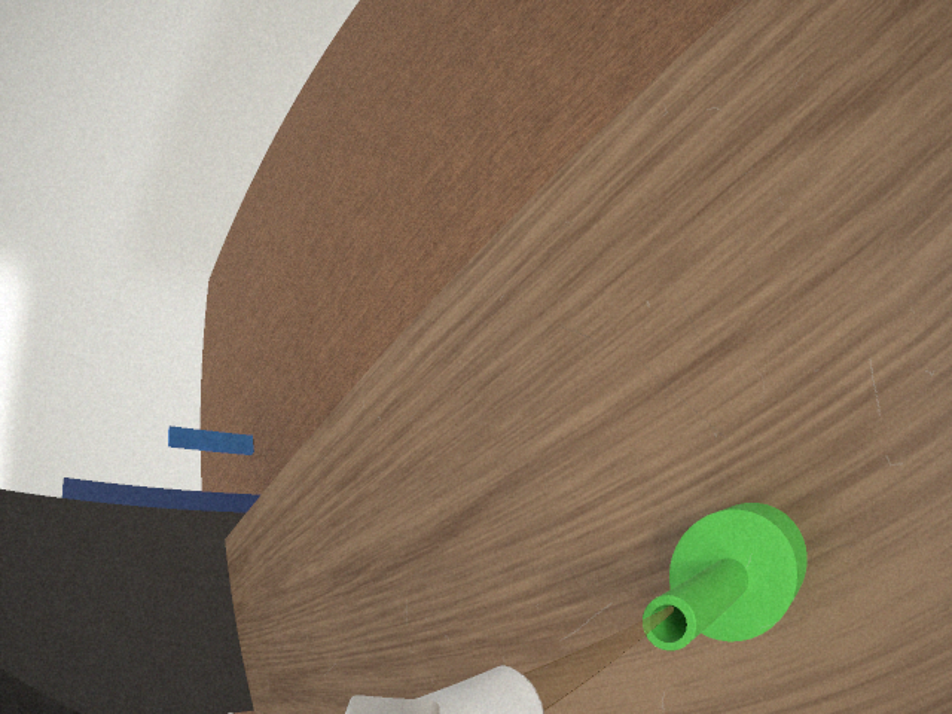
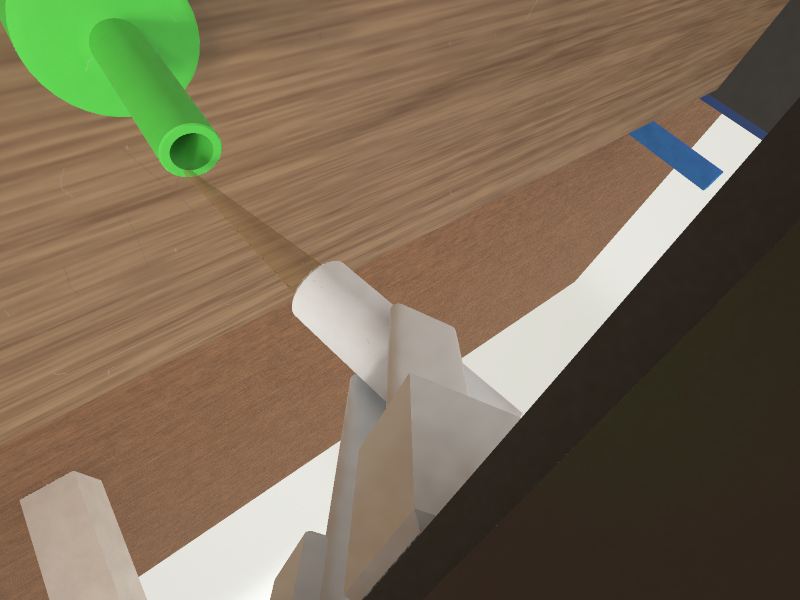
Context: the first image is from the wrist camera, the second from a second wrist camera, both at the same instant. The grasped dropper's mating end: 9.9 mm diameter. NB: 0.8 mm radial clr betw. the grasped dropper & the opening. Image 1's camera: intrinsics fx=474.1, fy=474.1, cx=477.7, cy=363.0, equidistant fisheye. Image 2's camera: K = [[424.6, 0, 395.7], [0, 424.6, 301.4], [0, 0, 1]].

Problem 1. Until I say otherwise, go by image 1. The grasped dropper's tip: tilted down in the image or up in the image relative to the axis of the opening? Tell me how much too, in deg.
Up, 8 degrees
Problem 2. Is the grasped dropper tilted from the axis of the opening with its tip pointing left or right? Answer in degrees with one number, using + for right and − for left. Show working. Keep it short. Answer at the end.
Tip at [671, 609]
50 mm back along its center line: [534, 691]
If it were straight, that would be at [559, 672]
The difference has a component of 28.6 px left
At about 4.2 px/mm, that's 28.6 / 4.2 = 6.8 mm
Its back end leans asin(6.8 / 50) = 8° that way, so its tip points right
Answer: 8
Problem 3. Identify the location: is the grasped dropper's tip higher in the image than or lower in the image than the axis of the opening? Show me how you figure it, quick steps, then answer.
Tip at [671, 609], opening at [667, 623]
Gap along the axis ≈ 1.5 mm
Pushed straight in, it lands at [673, 607]
Its miss has a component of 16.9 px up in the image
Scale that way ≈ 3.36 px/mm
Offset = 16.9 / 3.36 = 5.0 mm
Answer: Higher
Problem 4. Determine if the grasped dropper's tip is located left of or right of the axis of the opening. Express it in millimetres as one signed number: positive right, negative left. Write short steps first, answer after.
Tip at [671, 609], opening at [667, 623]
Gap along the axis ≈ 1.5 mm
Pushed straight in, it lands at [673, 607]
Its miss has a component of 4.4 px right
Scale that way ≈ 3.28 px/mm
Offset = 4.4 / 3.28 = 1.3 mm
Answer: 1.3
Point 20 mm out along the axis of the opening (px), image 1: [633, 646]
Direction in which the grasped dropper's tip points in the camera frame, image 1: [0.81, 0.00, 0.59]
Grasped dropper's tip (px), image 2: [186, 171]
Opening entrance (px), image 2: [192, 152]
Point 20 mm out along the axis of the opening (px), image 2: [224, 199]
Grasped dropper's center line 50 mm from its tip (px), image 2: [306, 277]
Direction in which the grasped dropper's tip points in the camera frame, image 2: [-0.73, -0.60, 0.34]
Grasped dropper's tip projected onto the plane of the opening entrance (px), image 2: [184, 167]
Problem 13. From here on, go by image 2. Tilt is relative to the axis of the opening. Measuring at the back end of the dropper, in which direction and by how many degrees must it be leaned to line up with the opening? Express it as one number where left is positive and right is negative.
+11°
